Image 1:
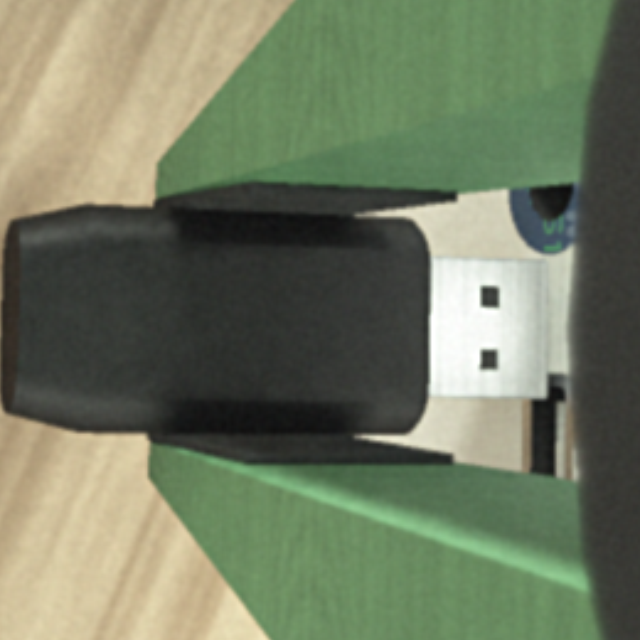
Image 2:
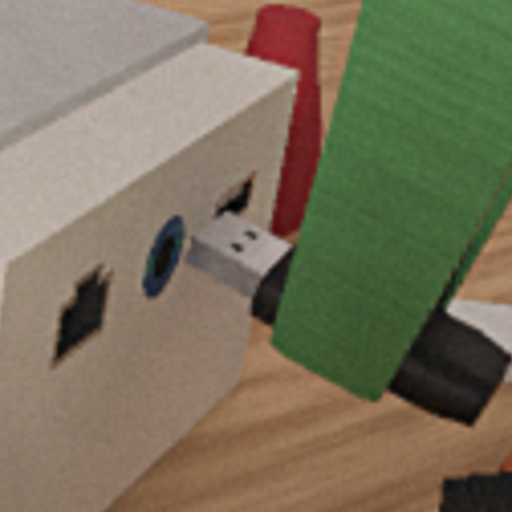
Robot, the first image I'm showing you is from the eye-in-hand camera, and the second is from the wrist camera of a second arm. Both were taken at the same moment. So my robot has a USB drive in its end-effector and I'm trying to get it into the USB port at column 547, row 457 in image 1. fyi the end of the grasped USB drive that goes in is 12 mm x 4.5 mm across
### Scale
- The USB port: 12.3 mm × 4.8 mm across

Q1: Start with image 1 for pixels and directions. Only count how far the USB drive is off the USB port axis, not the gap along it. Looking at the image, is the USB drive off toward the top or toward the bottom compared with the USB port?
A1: It's off toward the top of the image.
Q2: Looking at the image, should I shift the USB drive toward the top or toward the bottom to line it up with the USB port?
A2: Shift it toward the bottom of the image.
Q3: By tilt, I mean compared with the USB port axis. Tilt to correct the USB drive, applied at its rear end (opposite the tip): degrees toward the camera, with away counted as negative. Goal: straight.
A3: 11°
